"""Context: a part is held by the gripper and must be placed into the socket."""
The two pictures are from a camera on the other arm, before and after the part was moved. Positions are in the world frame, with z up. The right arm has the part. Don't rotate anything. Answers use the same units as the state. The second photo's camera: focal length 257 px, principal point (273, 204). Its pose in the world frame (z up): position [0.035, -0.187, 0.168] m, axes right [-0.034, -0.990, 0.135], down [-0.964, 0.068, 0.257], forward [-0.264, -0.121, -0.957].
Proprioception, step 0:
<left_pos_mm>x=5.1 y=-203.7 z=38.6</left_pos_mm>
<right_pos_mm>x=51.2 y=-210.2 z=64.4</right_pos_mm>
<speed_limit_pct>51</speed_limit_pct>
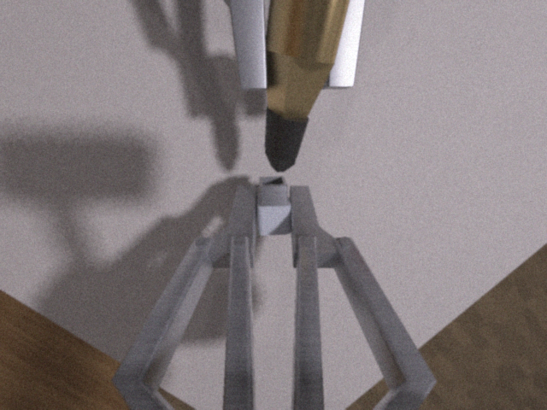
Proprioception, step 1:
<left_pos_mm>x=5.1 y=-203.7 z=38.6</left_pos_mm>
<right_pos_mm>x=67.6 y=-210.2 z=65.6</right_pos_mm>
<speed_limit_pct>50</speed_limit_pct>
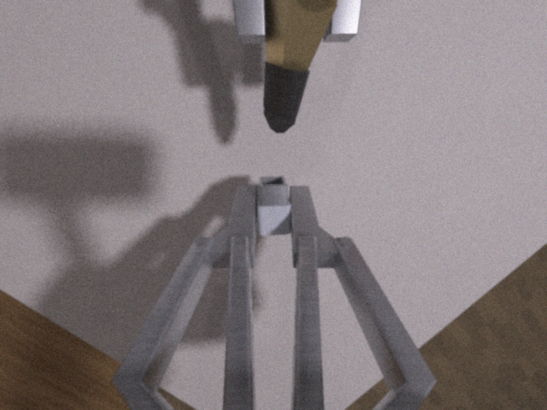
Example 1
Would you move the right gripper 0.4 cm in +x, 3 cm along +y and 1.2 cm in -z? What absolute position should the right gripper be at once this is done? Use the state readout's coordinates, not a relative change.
x=71.6 y=-180.2 z=53.6
